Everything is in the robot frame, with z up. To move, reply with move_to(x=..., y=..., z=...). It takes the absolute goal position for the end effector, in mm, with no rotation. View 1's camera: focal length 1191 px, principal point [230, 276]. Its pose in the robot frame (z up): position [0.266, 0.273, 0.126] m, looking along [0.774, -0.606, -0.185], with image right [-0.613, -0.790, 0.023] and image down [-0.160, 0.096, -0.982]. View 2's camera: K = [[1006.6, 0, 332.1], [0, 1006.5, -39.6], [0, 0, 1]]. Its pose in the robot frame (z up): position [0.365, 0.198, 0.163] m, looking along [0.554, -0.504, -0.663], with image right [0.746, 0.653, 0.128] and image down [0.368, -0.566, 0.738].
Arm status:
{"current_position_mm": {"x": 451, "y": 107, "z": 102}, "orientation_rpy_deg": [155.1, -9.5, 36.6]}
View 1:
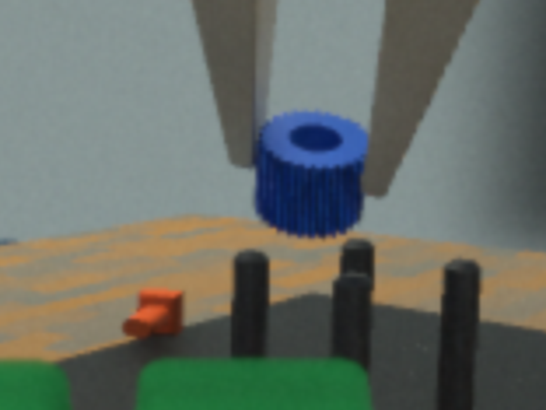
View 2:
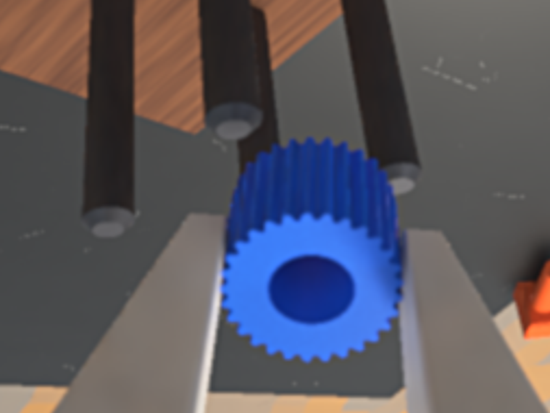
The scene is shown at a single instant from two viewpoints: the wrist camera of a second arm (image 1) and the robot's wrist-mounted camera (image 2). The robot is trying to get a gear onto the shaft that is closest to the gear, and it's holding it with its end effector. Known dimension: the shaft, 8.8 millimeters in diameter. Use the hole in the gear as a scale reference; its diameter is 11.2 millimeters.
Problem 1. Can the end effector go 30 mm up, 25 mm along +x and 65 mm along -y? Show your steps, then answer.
Now at {"x": 451, "y": 107, "z": 102}
Move by {"x": 25, "y": -65, "z": 30}
x: 451 + 25 = 476
y: 107 - 65 = 42
z: 102 + 30 = 132
Answer: move_to(x=476, y=42, z=132)
